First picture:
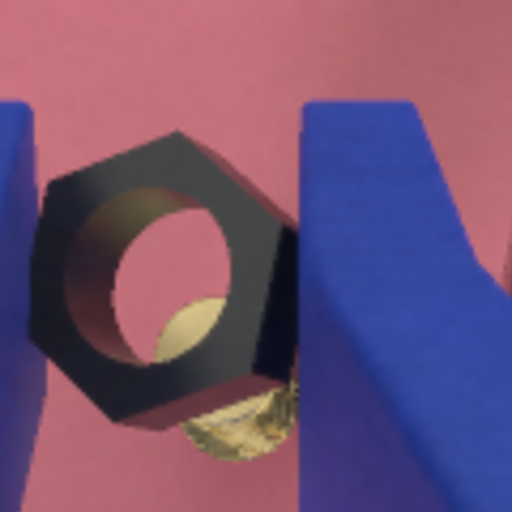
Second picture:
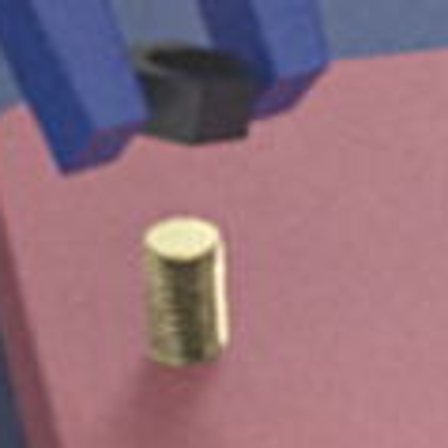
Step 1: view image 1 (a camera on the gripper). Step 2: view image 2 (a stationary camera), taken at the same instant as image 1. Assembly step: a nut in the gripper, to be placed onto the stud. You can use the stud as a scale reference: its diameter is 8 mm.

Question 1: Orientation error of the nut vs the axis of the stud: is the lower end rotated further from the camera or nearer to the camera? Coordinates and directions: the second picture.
Nearer
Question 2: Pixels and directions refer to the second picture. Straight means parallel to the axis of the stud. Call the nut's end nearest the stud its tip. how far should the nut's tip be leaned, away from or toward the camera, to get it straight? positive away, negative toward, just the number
+10°
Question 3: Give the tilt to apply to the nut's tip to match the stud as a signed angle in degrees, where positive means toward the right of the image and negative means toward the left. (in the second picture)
+10°
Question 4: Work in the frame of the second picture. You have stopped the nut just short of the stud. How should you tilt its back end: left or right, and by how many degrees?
Left, 10°
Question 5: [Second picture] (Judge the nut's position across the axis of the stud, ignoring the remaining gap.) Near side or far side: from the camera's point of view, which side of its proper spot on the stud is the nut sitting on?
Near side
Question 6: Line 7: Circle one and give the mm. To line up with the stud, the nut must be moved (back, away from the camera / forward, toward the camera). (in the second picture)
Back, away from the camera, 0.7 mm
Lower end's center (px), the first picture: (191, 292)
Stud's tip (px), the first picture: (217, 359)
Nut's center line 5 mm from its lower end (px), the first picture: (158, 279)
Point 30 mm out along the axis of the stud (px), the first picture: (151, 224)
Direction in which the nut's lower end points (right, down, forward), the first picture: [0.28, 0.25, 0.93]
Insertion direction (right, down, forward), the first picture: [0.06, 0.36, 0.93]
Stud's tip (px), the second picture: (182, 237)
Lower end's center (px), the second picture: (179, 125)
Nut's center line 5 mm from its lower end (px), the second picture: (186, 78)
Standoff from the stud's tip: 13.5 mm
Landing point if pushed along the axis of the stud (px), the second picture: (185, 240)
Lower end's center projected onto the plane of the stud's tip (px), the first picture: (217, 346)
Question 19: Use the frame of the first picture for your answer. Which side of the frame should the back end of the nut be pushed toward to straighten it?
Right
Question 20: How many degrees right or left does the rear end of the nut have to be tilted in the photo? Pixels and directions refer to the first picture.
13° right.
